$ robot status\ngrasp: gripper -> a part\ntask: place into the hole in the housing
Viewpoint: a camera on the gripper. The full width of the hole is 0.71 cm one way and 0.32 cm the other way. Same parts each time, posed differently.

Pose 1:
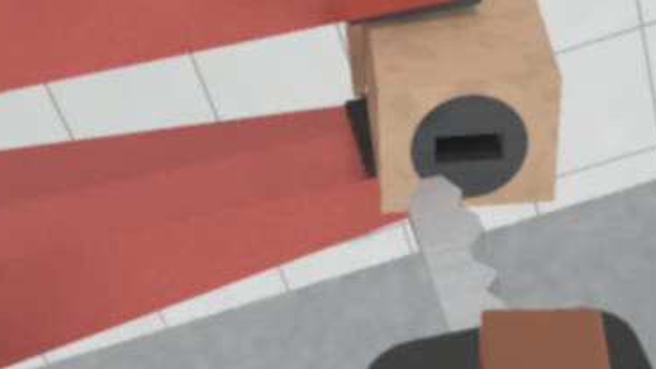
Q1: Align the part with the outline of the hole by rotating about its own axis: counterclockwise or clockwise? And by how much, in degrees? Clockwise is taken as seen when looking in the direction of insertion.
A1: 4.8 degrees clockwise
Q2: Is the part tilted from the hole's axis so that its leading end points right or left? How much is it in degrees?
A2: 6.0 degrees left
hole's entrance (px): (469, 147)
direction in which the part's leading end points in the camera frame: [-0.18, -0.69, 0.70]

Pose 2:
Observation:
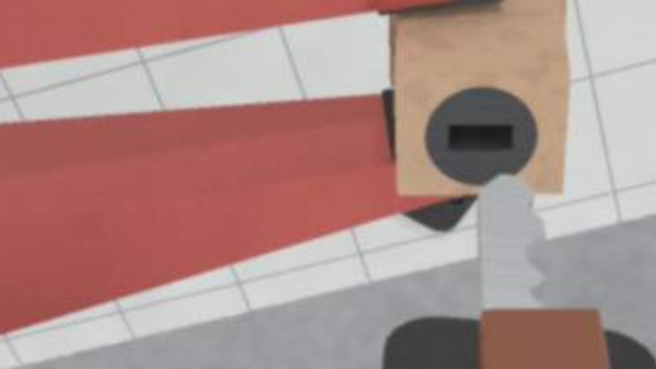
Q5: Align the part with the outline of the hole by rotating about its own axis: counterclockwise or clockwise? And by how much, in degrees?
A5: 5.7 degrees counterclockwise
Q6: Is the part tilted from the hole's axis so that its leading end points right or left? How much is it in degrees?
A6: 0.0 degrees
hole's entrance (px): (481, 137)
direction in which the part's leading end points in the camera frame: [0.03, -0.70, 0.72]

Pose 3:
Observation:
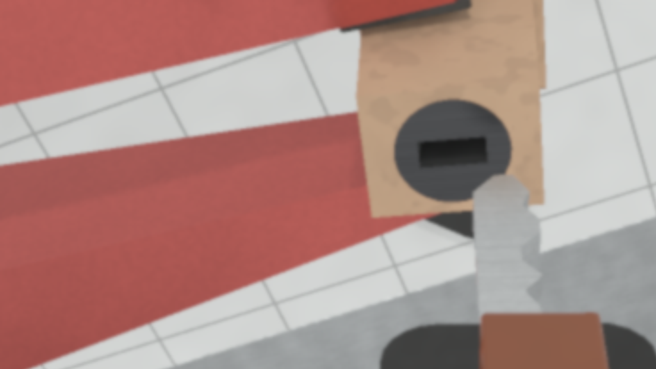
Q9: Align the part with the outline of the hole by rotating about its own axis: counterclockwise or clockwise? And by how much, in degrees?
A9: 4.7 degrees counterclockwise
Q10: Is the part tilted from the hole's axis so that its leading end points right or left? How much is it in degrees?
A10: 0.8 degrees left
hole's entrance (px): (452, 152)
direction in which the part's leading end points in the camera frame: [0.02, -0.70, 0.72]

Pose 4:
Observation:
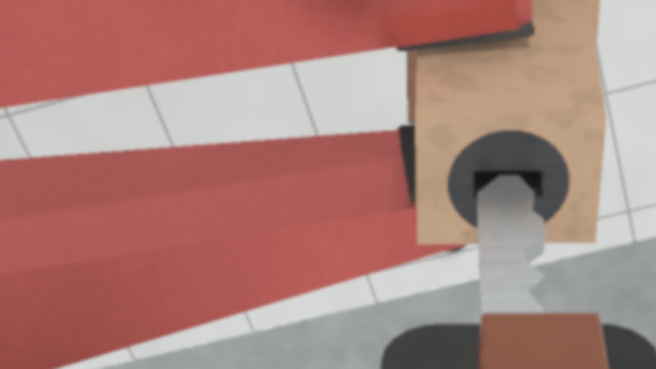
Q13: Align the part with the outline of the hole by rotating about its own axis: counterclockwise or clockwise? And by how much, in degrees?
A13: 0.0 degrees
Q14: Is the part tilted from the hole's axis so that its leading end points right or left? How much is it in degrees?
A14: 0.0 degrees
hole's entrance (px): (508, 183)
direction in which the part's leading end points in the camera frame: [0.03, -0.70, 0.72]

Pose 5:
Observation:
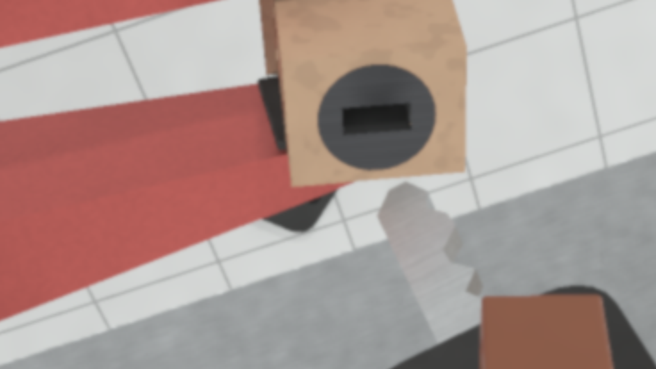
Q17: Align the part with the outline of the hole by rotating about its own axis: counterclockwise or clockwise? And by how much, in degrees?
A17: 19.5 degrees clockwise
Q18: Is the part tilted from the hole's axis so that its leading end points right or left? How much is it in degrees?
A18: 9.2 degrees left
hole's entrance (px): (376, 118)
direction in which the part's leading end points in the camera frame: [-0.26, -0.67, 0.70]

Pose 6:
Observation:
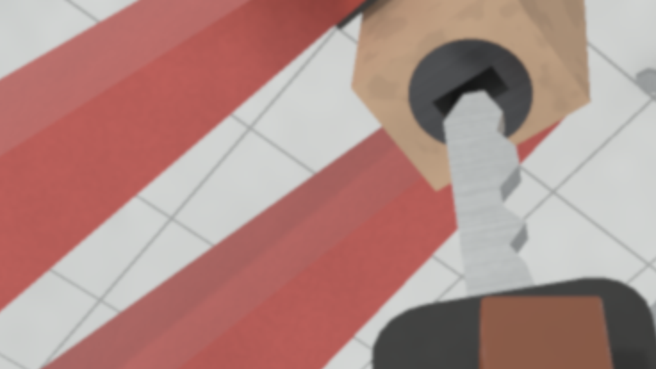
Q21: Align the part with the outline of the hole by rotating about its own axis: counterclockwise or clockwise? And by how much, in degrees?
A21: 26.9 degrees counterclockwise
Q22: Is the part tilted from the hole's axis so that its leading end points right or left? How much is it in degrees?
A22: 7.9 degrees left
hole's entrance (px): (470, 95)
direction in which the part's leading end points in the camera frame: [-0.07, -0.85, 0.53]

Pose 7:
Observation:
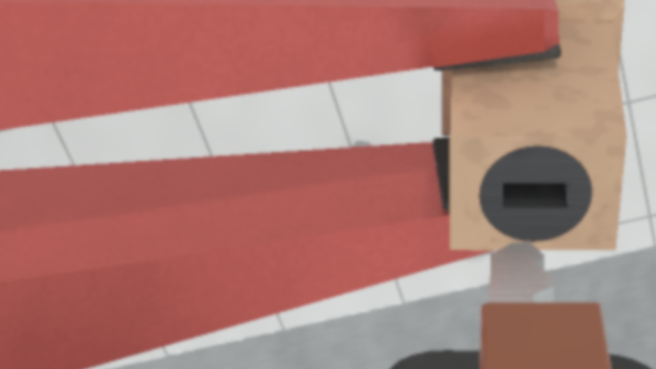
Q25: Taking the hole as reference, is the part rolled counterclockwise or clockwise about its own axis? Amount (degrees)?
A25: 0.0 degrees
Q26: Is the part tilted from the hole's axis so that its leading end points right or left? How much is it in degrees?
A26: 0.6 degrees right
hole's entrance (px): (535, 194)
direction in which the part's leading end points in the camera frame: [0.08, -0.55, 0.83]

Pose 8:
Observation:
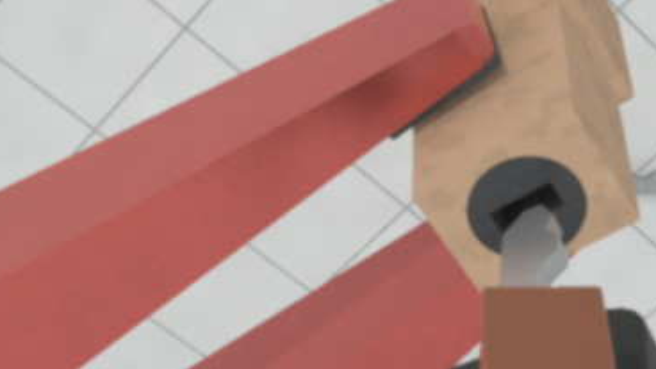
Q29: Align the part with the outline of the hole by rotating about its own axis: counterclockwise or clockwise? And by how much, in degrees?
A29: 3.1 degrees counterclockwise
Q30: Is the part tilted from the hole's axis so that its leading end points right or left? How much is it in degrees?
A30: 4.8 degrees right
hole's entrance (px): (526, 208)
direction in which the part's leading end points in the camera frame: [0.11, -0.64, 0.76]
